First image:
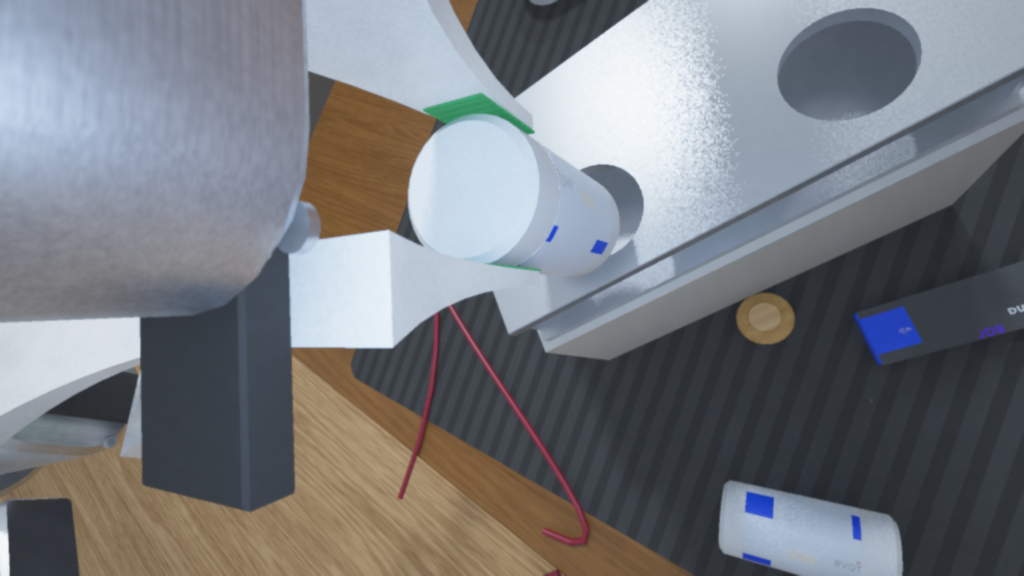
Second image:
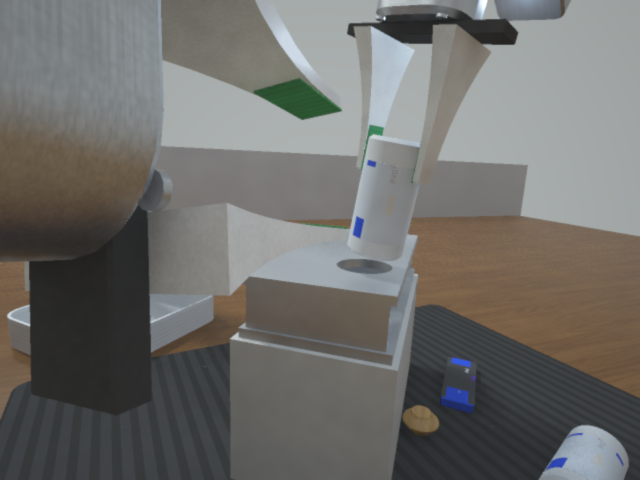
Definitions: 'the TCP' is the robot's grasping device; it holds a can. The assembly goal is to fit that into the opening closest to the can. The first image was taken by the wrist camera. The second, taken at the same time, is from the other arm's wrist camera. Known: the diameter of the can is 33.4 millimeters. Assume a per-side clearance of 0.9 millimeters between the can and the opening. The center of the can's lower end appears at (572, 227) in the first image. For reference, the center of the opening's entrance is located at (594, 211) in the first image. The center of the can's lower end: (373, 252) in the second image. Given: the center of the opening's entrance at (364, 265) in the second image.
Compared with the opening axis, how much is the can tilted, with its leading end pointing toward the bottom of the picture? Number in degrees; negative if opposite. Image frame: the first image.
-9
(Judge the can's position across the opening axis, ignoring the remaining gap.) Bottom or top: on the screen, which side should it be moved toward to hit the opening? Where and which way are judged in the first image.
top
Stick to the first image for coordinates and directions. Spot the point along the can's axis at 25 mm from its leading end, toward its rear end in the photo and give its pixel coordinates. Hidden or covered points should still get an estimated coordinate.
(542, 217)
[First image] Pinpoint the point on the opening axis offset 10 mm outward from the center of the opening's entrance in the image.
(584, 202)
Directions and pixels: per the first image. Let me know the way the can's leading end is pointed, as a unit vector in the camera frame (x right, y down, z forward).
[0.46, 0.01, 0.89]
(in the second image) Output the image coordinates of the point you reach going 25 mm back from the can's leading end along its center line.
(382, 212)
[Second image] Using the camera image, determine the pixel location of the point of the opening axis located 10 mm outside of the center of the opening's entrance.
(365, 250)
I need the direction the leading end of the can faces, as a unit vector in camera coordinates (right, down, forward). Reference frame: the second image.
[-0.17, 0.94, 0.28]
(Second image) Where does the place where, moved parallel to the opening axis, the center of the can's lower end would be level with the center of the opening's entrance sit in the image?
(372, 269)
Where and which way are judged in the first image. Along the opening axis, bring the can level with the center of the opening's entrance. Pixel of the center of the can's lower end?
(583, 236)
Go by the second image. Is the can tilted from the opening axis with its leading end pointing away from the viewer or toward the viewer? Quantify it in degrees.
away, 4 degrees
